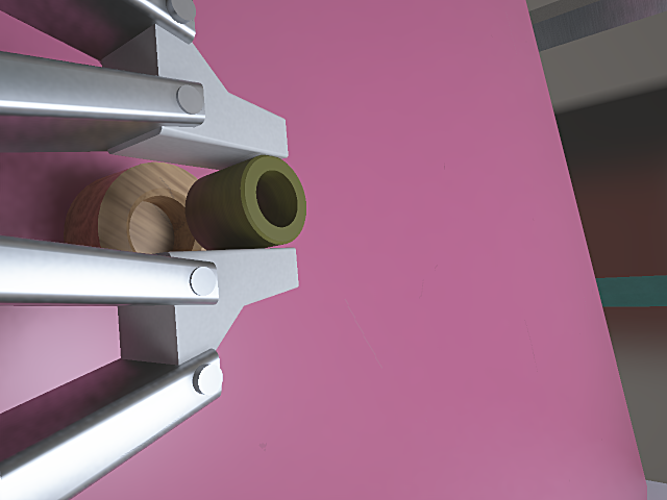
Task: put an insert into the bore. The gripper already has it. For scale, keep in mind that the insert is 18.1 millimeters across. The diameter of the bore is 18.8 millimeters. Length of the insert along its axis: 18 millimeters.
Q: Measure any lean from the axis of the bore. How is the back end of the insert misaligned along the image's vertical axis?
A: Tilted up

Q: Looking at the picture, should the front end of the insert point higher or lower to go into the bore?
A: higher
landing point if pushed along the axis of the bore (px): (158, 227)
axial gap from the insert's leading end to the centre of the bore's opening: 24.3 mm
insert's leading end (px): (220, 215)

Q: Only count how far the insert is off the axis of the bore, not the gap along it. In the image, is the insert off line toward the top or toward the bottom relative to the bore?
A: Toward the top

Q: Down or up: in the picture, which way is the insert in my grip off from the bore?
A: up
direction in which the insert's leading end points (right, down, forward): [-0.79, 0.15, 0.60]

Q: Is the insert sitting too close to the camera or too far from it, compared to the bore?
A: Too close
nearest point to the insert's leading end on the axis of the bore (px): (230, 219)
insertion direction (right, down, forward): [-0.79, 0.09, 0.60]
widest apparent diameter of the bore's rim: 74 px
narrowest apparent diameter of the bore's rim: 64 px
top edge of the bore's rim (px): (159, 194)
